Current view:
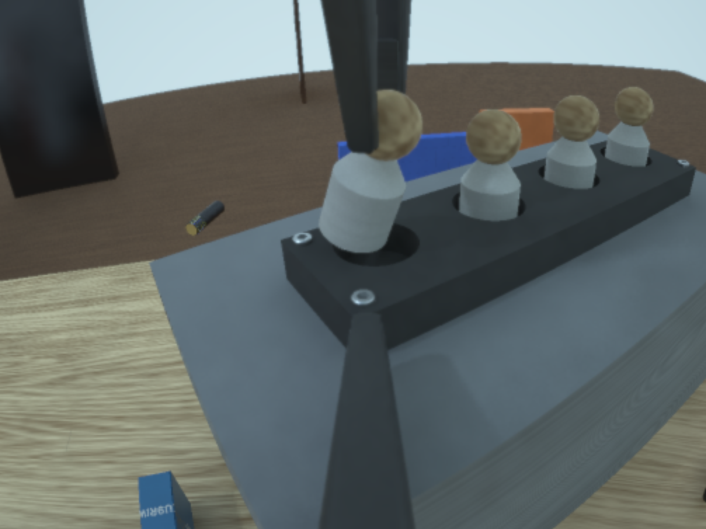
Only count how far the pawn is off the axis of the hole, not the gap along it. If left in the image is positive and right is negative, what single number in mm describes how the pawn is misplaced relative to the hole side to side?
+7 mm
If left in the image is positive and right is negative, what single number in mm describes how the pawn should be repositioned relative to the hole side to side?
-7 mm
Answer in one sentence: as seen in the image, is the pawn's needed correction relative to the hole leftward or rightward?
Its needed correction is rightward.
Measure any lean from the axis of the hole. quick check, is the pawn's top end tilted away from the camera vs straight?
no
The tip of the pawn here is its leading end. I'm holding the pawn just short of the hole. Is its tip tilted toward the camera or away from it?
Away from the camera.
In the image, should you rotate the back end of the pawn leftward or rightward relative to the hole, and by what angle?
Leftward, 17°
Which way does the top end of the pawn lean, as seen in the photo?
Right
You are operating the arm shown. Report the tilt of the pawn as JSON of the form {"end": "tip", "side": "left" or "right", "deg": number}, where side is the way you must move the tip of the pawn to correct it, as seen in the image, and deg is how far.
{"end": "tip", "side": "right", "deg": 17}
